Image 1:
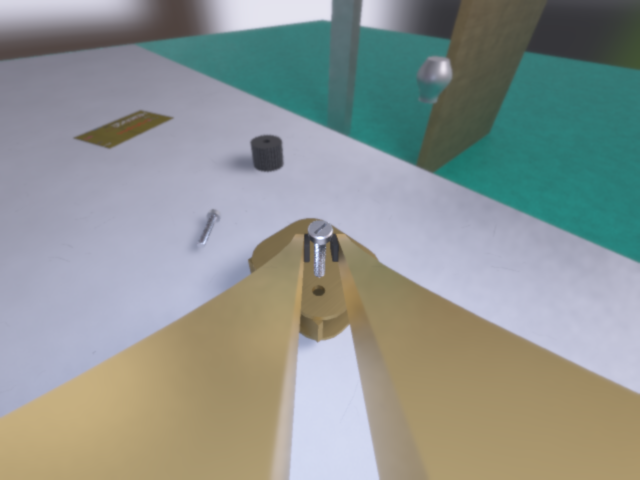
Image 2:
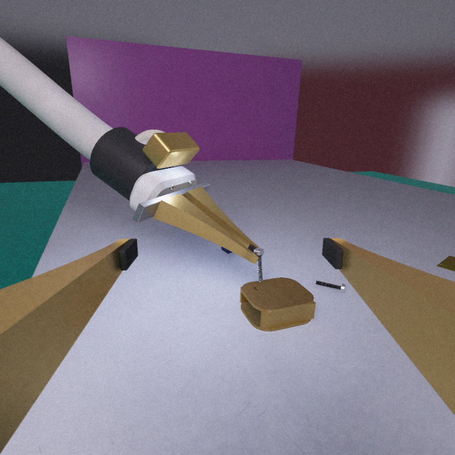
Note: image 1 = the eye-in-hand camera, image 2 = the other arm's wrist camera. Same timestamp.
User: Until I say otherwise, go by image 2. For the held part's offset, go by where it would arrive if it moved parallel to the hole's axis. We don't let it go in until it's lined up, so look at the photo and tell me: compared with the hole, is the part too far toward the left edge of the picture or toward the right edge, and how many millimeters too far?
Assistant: Toward the right edge, 3.1 mm

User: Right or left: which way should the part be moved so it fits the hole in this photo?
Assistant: left

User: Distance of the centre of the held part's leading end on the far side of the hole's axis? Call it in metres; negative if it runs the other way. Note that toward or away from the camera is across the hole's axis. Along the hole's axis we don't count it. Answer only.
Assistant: -0.0011

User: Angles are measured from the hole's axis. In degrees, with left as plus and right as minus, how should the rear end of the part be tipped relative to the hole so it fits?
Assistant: -6°

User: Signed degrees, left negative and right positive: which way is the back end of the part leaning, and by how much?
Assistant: -6°
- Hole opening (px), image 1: [318, 290]
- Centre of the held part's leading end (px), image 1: [319, 273]
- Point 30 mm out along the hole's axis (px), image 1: [319, 246]
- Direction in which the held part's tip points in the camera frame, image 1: [0.00, 0.65, 0.76]
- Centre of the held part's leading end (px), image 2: [260, 280]
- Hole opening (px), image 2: [256, 288]
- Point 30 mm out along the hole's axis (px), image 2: [258, 259]
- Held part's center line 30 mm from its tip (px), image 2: [258, 250]
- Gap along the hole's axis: 0.0090 m
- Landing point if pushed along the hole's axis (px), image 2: [259, 289]
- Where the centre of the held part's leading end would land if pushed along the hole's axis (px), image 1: [318, 285]

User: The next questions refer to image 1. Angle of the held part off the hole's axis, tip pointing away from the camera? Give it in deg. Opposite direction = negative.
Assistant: 7
